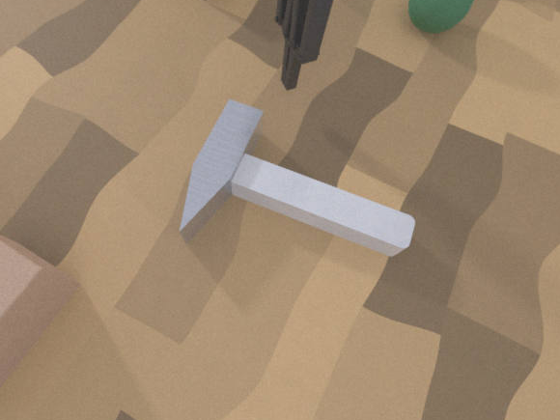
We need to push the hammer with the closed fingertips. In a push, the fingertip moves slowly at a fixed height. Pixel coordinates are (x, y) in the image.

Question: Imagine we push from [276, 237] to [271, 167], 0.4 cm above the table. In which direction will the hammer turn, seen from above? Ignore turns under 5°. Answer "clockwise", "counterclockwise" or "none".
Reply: counterclockwise

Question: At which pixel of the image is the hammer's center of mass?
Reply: [229, 164]
